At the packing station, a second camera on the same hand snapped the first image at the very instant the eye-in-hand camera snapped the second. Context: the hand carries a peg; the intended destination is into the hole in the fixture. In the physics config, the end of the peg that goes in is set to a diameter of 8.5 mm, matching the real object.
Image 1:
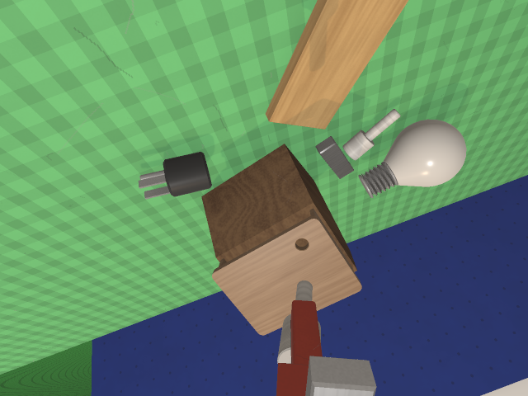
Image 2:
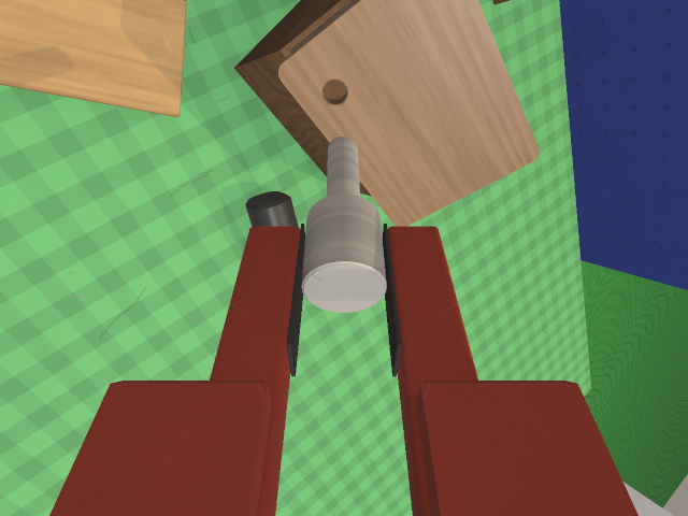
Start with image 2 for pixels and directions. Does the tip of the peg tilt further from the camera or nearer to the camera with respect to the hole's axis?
nearer

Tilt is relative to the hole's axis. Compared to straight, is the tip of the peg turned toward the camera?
Yes

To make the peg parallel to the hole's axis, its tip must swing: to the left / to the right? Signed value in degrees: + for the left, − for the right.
-0.6

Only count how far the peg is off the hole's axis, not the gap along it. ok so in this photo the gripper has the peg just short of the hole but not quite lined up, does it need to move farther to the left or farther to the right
farther to the left
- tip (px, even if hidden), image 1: (304,286)
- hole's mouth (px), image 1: (302,244)
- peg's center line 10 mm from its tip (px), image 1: (303,298)
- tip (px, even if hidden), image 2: (342,147)
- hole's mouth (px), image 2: (334,92)
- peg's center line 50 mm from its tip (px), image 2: (344,288)
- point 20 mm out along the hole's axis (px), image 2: (333,116)
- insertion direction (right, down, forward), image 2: [0.00, -0.69, 0.73]
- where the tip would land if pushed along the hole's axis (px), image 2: (343,93)
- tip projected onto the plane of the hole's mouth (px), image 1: (301,248)

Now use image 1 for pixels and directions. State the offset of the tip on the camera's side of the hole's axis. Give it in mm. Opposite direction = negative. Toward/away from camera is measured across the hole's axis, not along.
-3

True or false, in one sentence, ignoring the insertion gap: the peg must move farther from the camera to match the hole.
False, it must not move farther from the camera.
